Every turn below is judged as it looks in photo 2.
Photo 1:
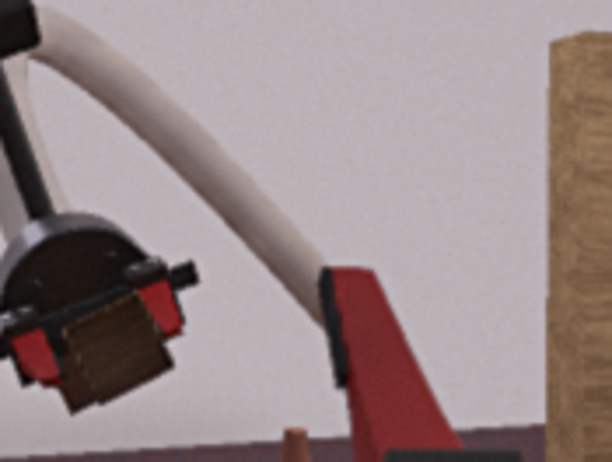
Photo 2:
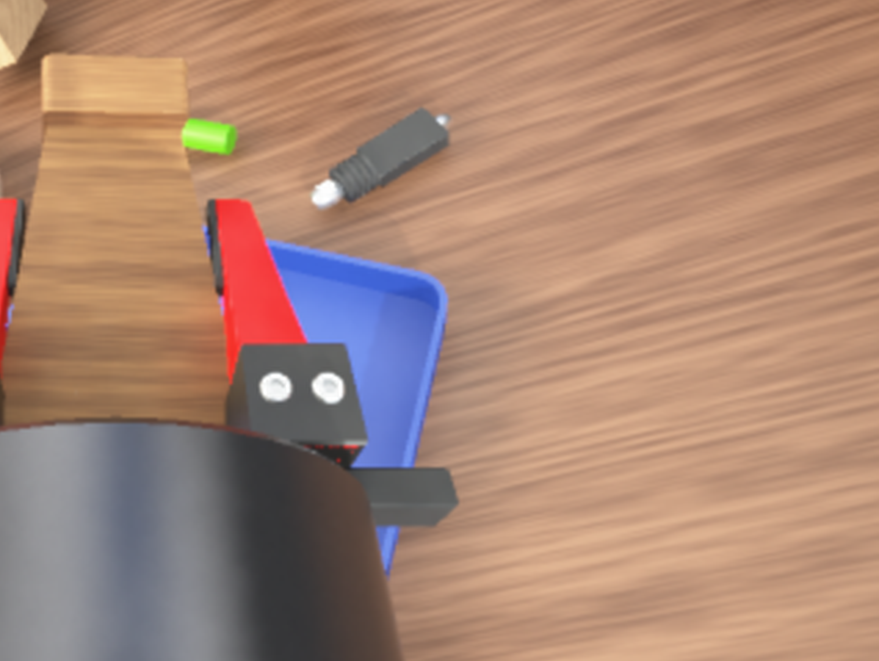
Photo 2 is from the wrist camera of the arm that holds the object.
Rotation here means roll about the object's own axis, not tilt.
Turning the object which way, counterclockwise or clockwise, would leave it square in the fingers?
counterclockwise
